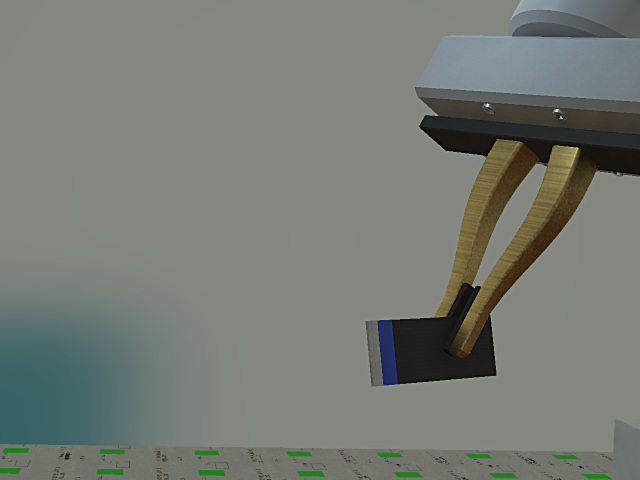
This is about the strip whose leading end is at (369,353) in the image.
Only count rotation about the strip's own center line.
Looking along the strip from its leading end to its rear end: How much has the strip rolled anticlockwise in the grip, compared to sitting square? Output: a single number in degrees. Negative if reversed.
16
